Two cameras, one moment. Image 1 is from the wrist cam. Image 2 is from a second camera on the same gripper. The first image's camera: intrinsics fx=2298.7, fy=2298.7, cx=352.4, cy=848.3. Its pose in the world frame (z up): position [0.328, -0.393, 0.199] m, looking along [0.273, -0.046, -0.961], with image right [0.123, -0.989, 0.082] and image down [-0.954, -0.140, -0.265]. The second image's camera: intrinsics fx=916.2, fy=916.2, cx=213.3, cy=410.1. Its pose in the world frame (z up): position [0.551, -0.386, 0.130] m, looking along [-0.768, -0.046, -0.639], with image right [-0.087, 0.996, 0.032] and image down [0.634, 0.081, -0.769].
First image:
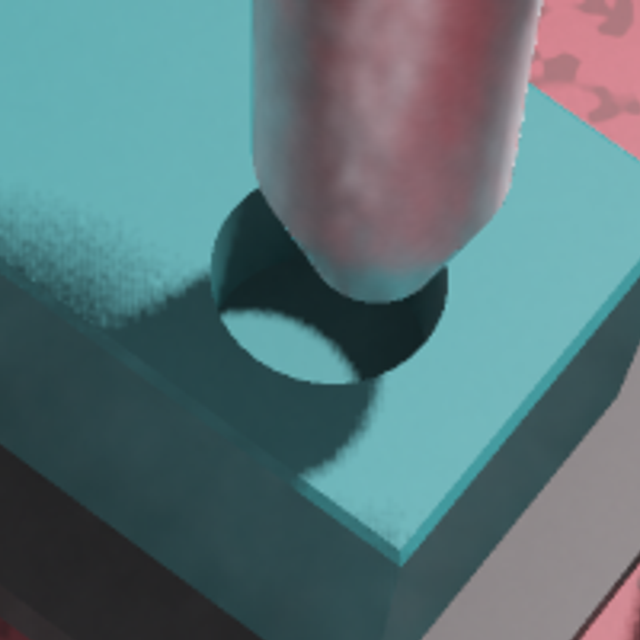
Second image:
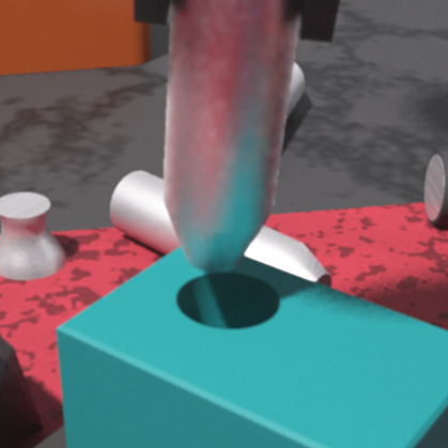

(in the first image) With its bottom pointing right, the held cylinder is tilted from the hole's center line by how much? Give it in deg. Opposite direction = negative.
3.1
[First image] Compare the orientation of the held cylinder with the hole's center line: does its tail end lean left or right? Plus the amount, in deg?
3.1° left
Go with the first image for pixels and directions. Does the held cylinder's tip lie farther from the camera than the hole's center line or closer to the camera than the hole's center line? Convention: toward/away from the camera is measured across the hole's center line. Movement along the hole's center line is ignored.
closer
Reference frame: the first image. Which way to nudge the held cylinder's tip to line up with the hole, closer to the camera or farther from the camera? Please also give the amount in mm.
1 mm farther
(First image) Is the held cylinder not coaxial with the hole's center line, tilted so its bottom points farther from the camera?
no
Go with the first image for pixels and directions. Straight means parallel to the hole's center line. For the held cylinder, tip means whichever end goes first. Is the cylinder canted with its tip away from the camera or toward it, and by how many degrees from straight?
Tip toward the camera, 4.9°
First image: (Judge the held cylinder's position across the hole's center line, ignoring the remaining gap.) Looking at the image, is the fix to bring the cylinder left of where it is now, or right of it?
The fix is to bring it left.
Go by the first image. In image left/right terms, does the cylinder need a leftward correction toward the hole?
Yes
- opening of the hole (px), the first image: (329, 275)
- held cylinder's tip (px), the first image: (375, 246)
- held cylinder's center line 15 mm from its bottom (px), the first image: (386, 111)
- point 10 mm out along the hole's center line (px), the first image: (339, 204)
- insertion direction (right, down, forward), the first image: [-0.08, 0.26, 0.96]
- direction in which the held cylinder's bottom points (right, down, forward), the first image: [-0.04, 0.35, 0.93]
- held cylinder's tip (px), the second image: (213, 255)
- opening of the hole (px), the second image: (228, 299)
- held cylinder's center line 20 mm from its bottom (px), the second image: (223, 148)
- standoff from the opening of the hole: 8 mm
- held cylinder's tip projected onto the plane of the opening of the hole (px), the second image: (211, 293)
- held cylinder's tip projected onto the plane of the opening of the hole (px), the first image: (366, 298)
